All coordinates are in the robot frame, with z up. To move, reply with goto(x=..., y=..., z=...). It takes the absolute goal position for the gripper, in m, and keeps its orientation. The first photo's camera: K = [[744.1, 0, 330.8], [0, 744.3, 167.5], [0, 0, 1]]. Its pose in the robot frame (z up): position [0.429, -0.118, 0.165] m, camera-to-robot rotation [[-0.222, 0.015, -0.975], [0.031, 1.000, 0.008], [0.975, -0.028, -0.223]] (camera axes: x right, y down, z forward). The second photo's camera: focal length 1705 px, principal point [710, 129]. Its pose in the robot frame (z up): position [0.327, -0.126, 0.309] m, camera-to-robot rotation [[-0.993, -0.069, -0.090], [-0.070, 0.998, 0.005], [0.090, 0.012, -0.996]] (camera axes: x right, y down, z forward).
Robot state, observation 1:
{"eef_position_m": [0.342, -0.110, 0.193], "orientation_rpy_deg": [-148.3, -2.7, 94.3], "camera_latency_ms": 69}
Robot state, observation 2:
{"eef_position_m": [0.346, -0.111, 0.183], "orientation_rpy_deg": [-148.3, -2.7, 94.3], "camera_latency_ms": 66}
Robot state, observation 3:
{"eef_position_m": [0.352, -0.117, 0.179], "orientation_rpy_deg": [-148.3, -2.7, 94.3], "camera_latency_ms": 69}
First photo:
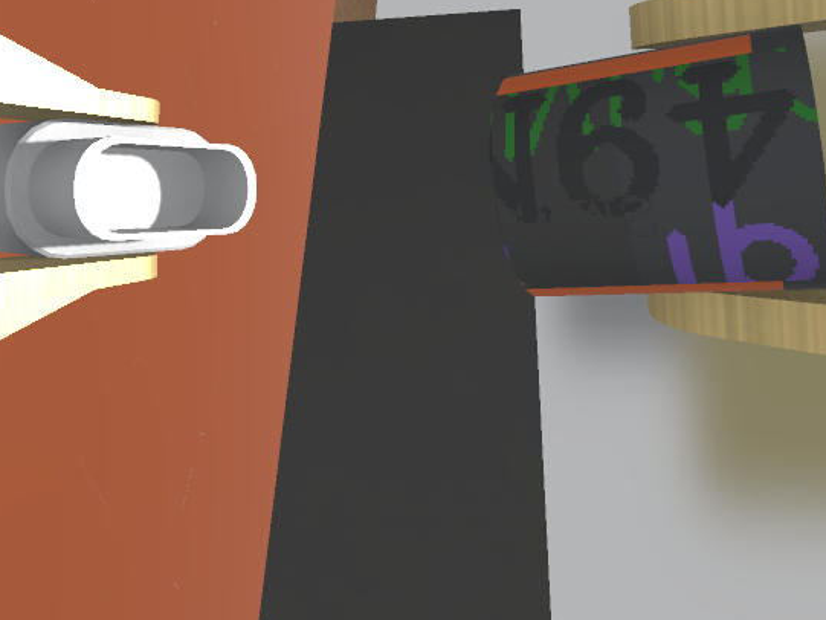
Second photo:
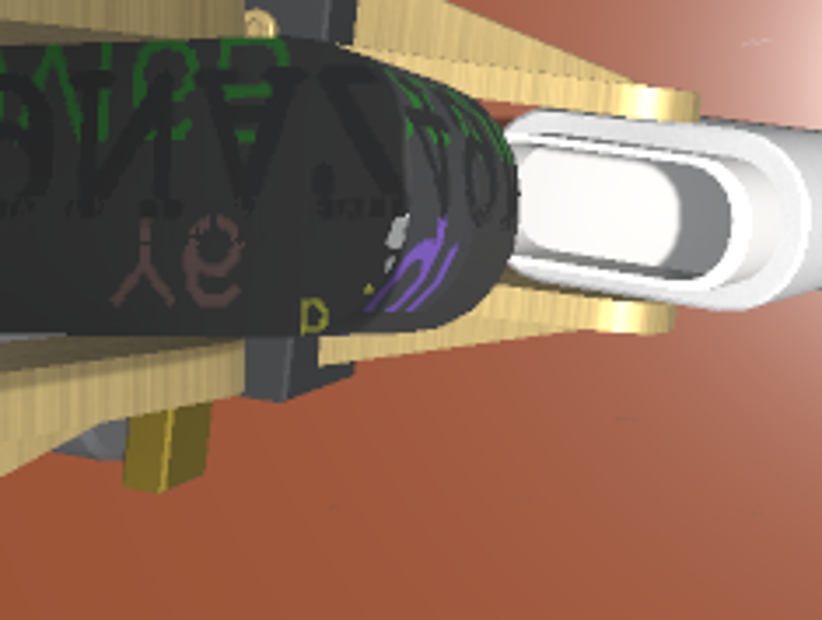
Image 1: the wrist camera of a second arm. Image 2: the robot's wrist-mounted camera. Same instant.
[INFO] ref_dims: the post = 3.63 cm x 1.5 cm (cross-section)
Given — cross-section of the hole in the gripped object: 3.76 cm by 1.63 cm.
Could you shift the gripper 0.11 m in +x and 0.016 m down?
goto(x=0.462, y=-0.117, z=0.163)
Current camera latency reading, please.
69 ms
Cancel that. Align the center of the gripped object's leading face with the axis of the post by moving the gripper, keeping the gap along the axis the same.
goto(x=0.350, y=-0.115, z=0.180)
